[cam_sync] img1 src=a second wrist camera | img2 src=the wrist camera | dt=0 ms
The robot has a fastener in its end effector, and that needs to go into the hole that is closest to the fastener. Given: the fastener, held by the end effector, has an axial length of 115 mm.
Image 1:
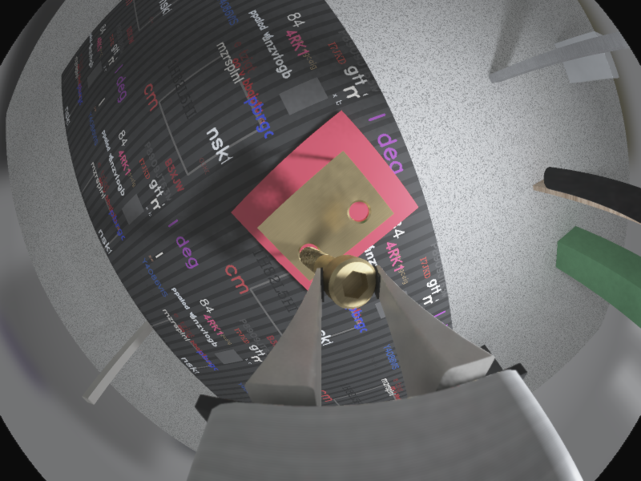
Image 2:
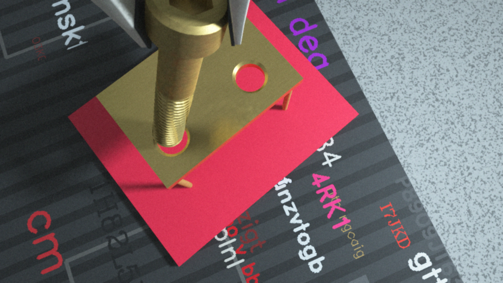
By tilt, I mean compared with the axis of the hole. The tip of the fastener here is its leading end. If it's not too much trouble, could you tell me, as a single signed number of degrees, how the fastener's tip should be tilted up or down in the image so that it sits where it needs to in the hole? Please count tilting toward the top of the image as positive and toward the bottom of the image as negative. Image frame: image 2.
+13°

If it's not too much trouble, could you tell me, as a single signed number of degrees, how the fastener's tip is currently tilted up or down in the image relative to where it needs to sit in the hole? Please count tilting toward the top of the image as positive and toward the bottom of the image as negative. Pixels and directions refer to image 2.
-13°

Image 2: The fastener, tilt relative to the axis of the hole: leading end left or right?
Left

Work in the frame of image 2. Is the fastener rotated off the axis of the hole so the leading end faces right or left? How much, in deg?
18° left

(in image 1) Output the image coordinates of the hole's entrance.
(309, 253)

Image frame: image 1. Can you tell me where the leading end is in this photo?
(308, 255)

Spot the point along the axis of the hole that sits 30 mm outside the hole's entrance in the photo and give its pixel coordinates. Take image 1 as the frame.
(307, 265)

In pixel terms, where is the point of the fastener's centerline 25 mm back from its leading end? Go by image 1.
(314, 259)

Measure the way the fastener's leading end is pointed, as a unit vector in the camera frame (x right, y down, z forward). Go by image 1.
[-0.28, -0.08, 0.96]

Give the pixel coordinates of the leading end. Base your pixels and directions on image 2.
(167, 134)

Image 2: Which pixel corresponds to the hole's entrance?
(171, 138)

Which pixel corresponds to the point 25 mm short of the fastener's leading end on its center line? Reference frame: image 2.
(170, 116)

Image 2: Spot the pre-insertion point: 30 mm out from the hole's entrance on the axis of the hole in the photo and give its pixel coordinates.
(158, 127)

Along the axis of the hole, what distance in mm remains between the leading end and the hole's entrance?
8.5 mm

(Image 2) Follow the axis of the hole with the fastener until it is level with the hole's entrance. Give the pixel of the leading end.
(170, 137)

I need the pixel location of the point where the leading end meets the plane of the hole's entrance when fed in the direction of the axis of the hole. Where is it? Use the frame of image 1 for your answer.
(308, 252)

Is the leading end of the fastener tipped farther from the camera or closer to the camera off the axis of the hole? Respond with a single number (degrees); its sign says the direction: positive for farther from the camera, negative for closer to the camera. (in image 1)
16

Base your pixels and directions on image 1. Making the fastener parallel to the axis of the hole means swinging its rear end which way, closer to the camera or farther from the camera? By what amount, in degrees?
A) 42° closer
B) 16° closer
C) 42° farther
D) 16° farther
D
